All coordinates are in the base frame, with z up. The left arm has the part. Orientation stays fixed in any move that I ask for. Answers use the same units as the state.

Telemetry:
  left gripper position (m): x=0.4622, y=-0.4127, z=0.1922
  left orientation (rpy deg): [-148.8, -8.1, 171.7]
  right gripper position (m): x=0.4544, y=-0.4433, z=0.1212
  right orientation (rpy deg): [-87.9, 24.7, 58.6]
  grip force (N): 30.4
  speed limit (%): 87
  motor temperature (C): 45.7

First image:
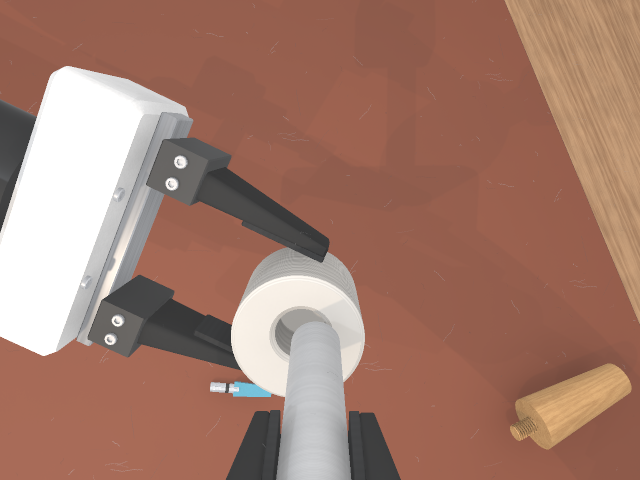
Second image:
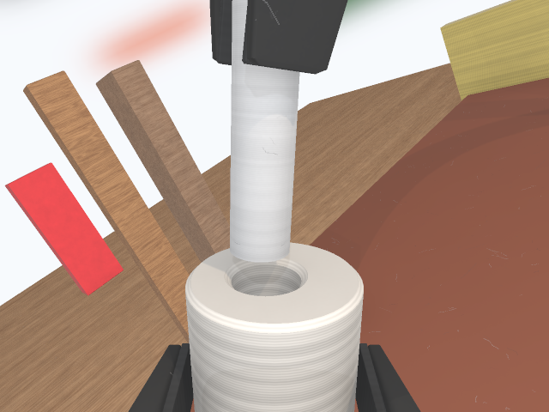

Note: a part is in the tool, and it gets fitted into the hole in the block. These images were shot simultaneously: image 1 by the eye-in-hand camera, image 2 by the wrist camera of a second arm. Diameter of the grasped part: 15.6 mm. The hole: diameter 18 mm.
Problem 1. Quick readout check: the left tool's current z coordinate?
0.1922 m
